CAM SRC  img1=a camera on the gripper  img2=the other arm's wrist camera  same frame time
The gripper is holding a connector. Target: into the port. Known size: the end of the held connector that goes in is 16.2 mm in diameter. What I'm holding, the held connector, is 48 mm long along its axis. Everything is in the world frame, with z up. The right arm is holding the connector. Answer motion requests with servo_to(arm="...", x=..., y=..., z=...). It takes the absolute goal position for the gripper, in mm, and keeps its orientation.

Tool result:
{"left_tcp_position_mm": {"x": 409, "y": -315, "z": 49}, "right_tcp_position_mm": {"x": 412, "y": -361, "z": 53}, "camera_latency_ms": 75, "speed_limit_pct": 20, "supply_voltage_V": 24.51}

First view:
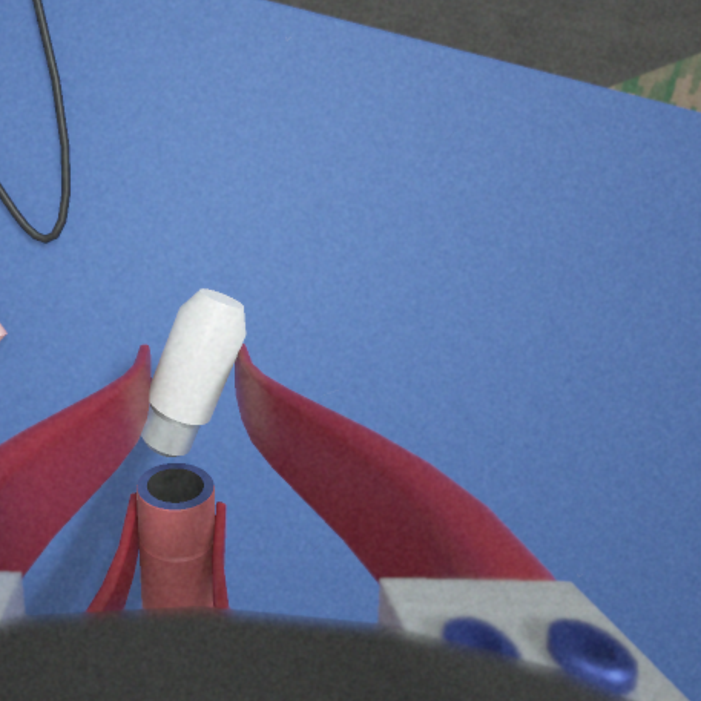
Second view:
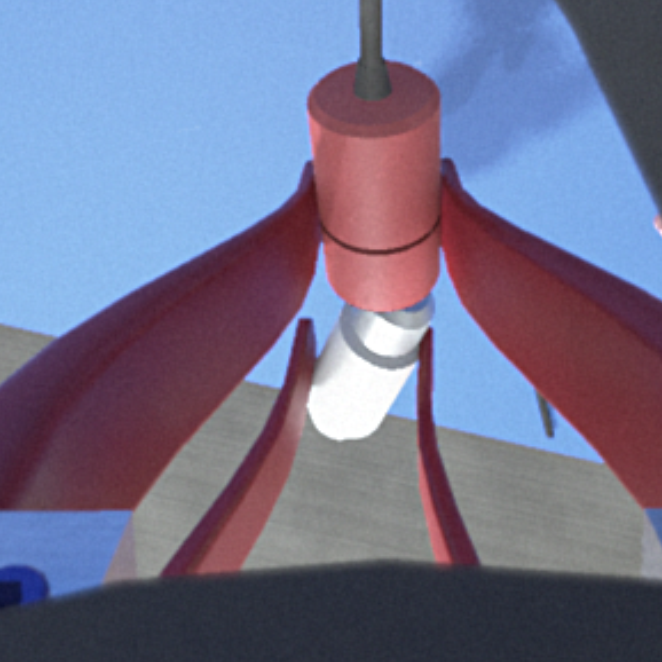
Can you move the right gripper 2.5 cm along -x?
servo_to(arm="right", x=387, y=-361, z=53)
